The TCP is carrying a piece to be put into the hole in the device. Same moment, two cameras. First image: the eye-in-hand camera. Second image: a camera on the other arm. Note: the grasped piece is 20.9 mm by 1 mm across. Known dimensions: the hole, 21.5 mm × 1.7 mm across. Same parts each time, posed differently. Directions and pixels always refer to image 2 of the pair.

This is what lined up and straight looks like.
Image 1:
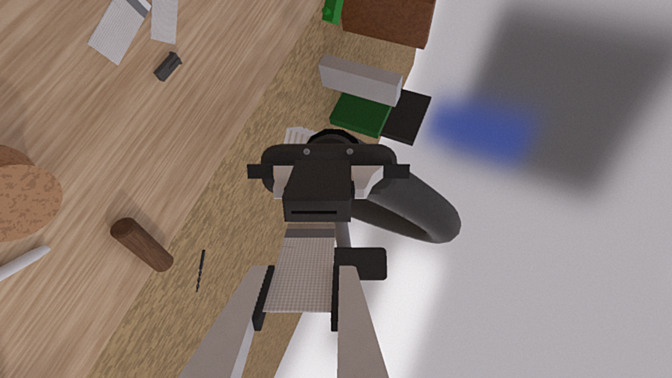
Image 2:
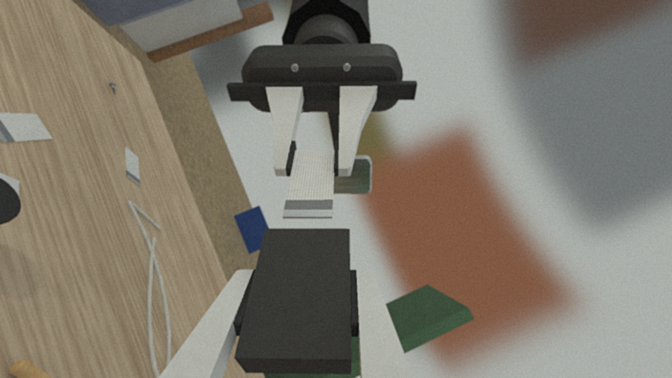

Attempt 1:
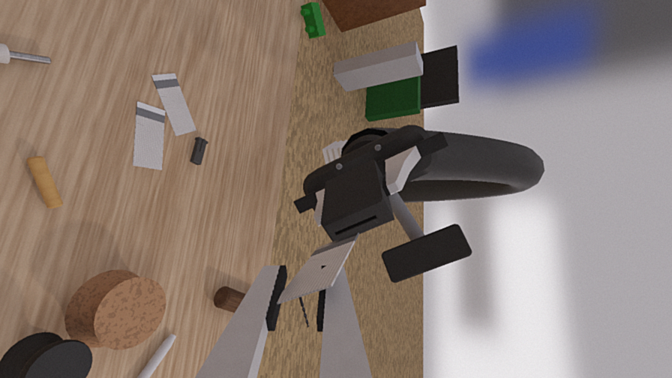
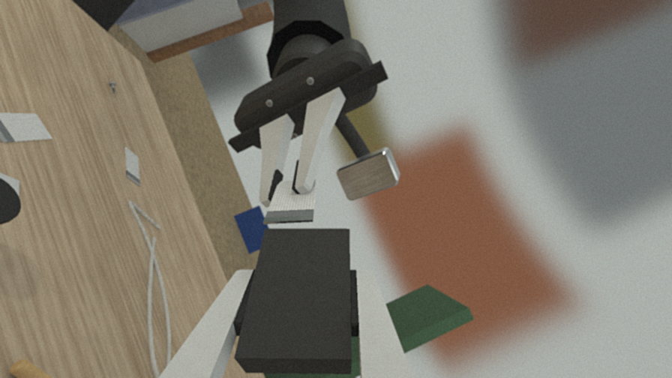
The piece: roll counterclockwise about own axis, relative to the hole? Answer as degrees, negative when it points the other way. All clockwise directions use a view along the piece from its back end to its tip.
-1
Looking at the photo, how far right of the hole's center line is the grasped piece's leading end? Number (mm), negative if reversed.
-7.6
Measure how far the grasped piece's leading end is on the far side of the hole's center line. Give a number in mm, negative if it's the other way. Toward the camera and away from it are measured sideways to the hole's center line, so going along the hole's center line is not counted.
3.2
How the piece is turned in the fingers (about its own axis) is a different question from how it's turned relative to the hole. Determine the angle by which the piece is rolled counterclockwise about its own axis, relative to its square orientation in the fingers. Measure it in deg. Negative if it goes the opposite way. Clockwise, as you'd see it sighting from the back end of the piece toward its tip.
25
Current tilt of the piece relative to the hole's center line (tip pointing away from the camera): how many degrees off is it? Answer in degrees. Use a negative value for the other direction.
-21
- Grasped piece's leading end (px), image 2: (288, 222)
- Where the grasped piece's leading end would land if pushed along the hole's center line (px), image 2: (285, 238)
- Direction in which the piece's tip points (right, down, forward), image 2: [0.04, 0.41, -0.91]
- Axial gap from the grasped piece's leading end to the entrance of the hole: 8.7 mm
